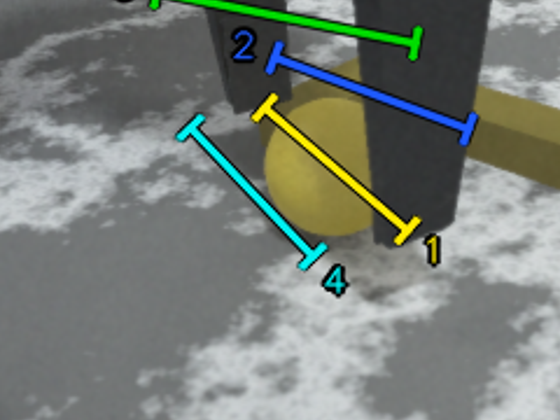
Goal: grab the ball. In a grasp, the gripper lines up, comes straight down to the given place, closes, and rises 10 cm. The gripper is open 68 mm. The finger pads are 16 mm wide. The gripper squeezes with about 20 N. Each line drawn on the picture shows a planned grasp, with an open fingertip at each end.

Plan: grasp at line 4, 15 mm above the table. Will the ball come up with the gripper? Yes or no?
No
